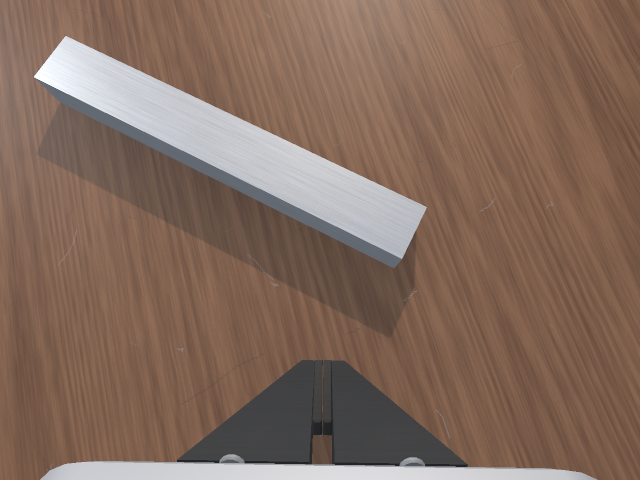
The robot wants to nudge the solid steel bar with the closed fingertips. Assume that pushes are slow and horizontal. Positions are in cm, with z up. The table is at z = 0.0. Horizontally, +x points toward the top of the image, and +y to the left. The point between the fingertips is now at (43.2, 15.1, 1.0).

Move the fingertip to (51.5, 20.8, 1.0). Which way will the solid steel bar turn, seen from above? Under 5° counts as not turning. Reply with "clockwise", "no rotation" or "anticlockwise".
clockwise

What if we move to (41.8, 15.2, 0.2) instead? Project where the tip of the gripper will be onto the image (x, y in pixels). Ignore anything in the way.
(321, 411)

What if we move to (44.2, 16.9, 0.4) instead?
(270, 336)

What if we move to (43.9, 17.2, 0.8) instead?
(259, 343)
